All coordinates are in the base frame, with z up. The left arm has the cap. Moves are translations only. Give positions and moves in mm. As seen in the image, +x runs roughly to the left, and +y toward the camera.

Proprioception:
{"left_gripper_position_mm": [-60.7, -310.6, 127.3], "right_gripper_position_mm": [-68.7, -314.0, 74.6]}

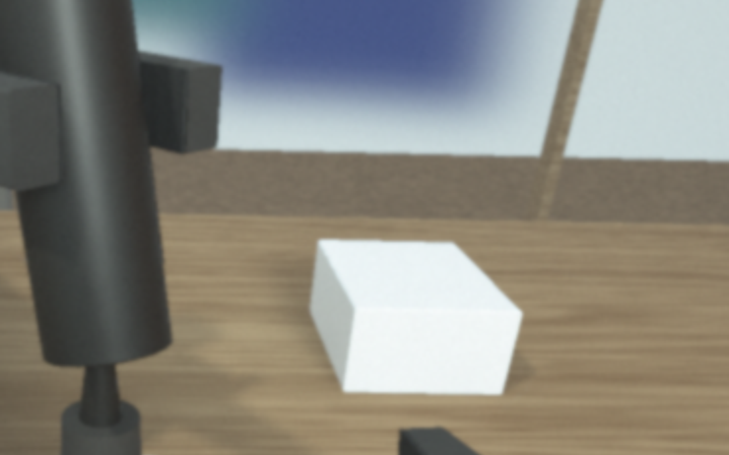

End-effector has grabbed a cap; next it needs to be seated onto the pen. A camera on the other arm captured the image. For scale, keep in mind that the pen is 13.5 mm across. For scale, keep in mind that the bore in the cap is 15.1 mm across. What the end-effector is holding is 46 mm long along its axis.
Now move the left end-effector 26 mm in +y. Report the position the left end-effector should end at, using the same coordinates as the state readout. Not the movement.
[-60.7, -284.6, 127.3]
